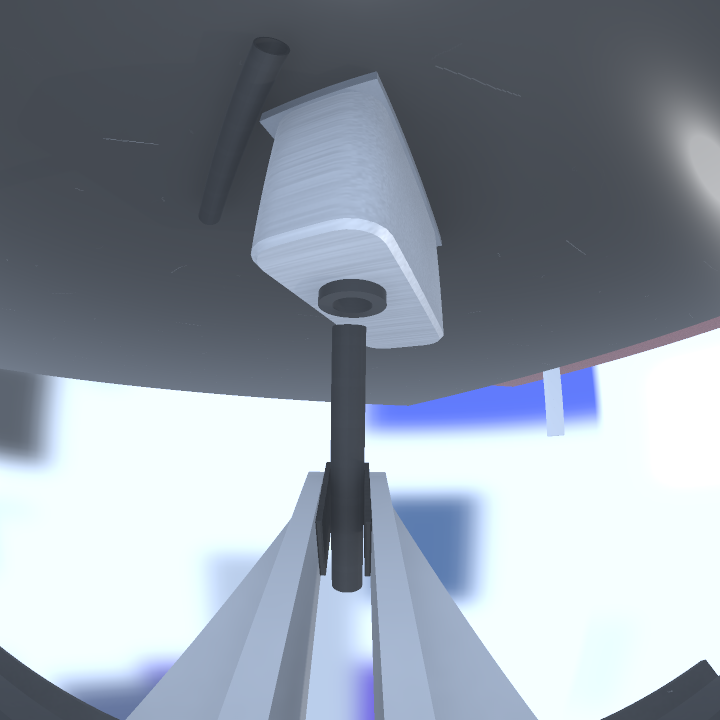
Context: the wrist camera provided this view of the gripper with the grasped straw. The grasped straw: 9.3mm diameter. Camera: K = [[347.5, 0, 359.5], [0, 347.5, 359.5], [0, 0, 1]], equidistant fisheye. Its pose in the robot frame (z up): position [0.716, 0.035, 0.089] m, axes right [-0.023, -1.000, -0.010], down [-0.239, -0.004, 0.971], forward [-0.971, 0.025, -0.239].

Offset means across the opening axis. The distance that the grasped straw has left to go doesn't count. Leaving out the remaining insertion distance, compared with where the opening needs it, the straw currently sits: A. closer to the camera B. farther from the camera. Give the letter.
B
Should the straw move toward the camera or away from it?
toward
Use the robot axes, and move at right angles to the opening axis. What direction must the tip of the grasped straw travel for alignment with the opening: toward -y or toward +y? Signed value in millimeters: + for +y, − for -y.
-1.0
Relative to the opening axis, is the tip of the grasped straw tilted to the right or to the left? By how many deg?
left, 0.2°
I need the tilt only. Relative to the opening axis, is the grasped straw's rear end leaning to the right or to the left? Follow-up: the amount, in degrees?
right, 0.2°
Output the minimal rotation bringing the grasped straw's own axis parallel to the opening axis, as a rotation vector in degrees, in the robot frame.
[0, 11, 0]
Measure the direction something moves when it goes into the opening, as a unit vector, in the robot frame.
[0.00, 0.00, -1.00]
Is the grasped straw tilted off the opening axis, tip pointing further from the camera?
no
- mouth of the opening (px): x=352, y=305
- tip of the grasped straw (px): x=349, y=326
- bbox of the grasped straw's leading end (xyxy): [332, 324, 366, 329]
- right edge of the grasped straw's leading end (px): x=366, y=327
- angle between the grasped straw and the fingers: 75.9°
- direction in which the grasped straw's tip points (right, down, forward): [0.01, -1.00, 0.05]
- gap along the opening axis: 3.6 mm
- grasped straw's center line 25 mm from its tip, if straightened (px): x=347, y=418
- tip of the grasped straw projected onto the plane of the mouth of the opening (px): x=349, y=314
